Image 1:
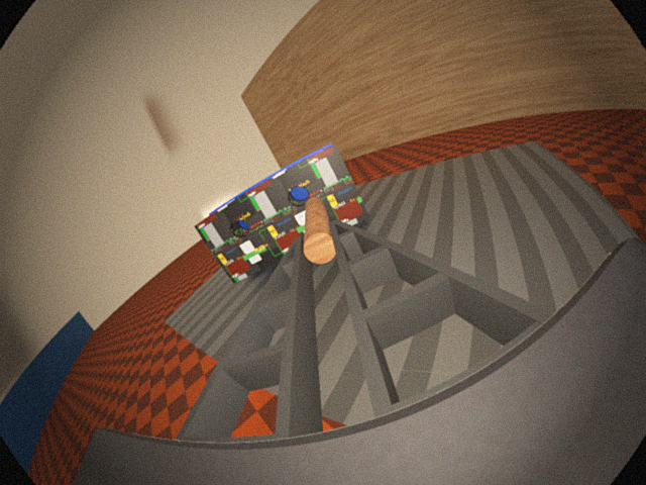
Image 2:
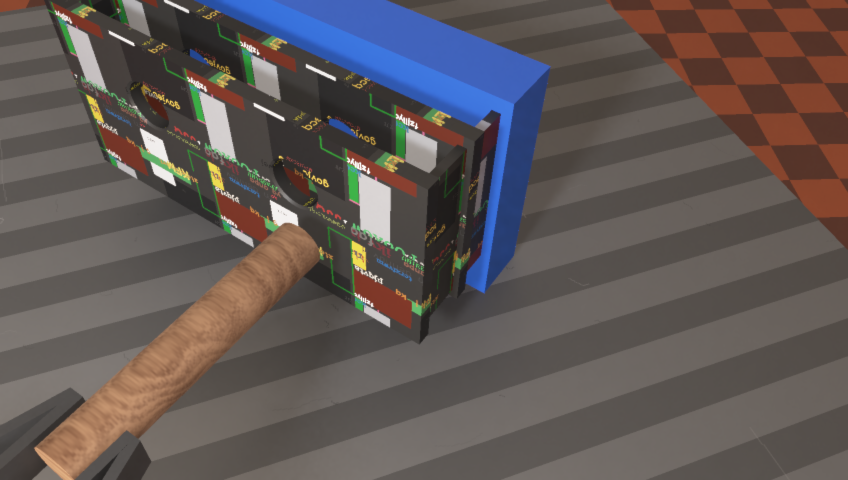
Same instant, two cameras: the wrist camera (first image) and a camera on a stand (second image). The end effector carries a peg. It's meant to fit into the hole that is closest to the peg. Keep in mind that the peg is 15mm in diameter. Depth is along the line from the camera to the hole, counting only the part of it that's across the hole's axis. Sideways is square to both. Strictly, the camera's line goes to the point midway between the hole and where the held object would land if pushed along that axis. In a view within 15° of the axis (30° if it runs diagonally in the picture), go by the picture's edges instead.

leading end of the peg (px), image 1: [314, 206]
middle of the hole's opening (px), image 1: [298, 196]
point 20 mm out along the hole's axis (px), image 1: [297, 202]
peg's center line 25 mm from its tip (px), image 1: [315, 214]
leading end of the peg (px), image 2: [299, 243]
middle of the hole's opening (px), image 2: [293, 184]
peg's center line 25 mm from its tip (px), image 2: [240, 299]
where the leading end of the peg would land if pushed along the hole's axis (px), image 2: [319, 224]
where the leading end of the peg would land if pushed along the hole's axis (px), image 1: [314, 203]
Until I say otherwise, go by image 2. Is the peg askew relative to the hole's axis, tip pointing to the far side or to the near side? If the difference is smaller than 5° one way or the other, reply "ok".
ok
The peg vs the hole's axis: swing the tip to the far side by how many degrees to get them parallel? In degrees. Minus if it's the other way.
-1
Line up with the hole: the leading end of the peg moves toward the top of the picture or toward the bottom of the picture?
up
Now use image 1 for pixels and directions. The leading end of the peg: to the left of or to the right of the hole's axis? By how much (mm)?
12.9 mm right
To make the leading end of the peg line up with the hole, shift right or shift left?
left
